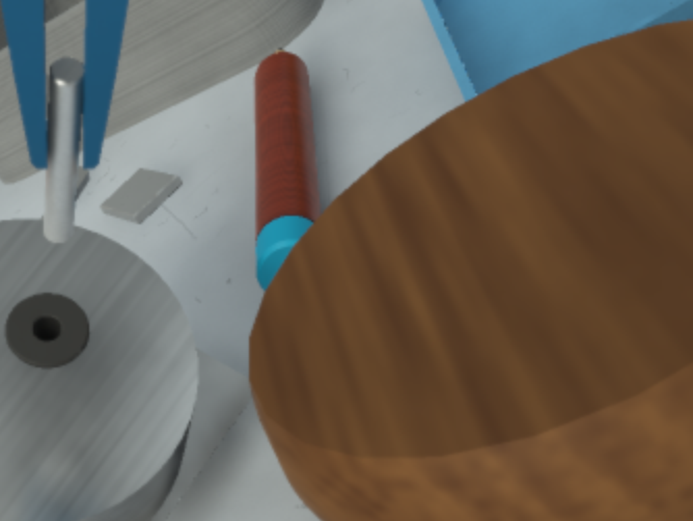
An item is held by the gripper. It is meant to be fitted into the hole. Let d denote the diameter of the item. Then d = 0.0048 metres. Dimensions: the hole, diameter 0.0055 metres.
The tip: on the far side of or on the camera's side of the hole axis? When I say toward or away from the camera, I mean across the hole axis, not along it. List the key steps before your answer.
Tip at (58, 231), hole at (47, 328)
Gap along the axis ≈ 38.7 mm
Pushed straight in, it lands at (59, 355)
Its miss has a component of 27.6 px towards the camera
Scale that way ≈ 4.54 px/mm
Offset = 27.6 / 4.54 = 6.1 mm
=> Camera's side

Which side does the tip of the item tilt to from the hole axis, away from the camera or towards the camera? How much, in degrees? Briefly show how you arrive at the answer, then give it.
If it were straight, the item would be seen about 36° from end-on
It's seen about 36° from end-on
Its rear end leans 36 - 36 = 0°
=> 0 degrees

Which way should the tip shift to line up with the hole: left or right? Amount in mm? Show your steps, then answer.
Tip at (58, 231), hole at (47, 328)
Gap along the axis ≈ 38.7 mm
Pushed straight in, it lands at (59, 355)
Its miss has a component of 11.8 px right
Scale that way ≈ 5.21 px/mm
Offset = 11.8 / 5.21 = 2.3 mm
=> Left, 2.3 mm

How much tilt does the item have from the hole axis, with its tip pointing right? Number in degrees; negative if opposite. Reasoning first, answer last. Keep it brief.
Tip at (58, 231)
30 mm back along its center line: (66, 96)
If it were straight, that would be at (56, 96)
The difference has a component of 9.2 px right
At about 7.37 px/mm, that's 9.2 / 7.37 = 1.2 mm
Its rear end leans asin(1.2 / 30) = 2° that way, so its tip points left
=> -2
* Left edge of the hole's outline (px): (32, 328)
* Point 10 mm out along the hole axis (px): (46, 299)
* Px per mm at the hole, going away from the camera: 4.5
